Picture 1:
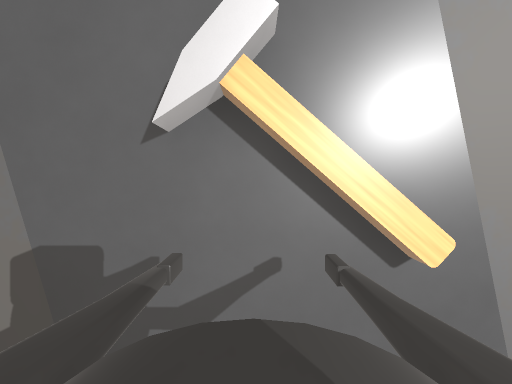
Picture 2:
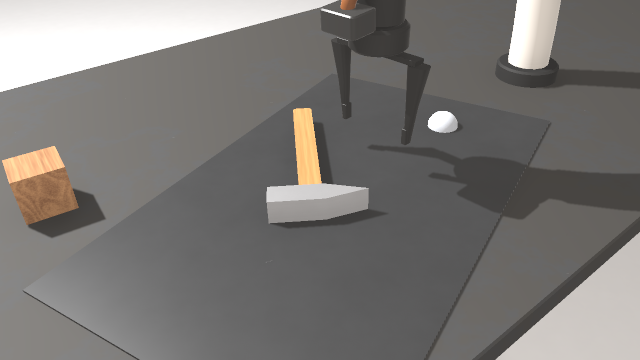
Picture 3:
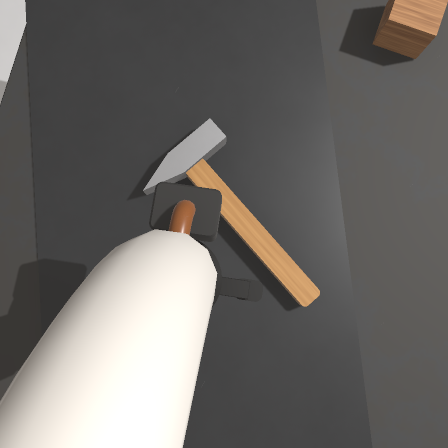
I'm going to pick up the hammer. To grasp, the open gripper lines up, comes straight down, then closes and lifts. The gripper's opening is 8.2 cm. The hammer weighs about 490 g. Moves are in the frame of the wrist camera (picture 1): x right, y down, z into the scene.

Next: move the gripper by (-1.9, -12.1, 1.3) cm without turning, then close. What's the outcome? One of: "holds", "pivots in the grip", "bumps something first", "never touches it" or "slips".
holds
